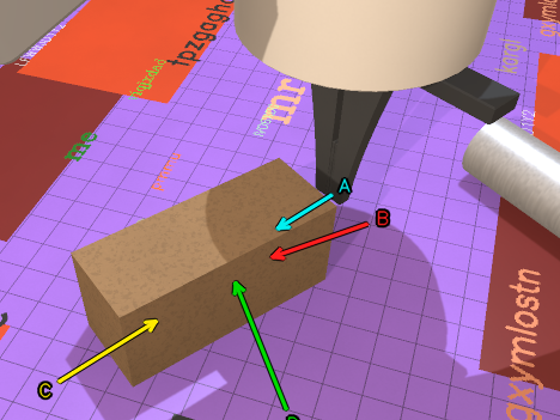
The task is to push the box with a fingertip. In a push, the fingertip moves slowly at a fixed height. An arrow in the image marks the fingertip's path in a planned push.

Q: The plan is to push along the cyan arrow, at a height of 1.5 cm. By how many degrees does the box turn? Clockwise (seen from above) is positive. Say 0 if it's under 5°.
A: 0
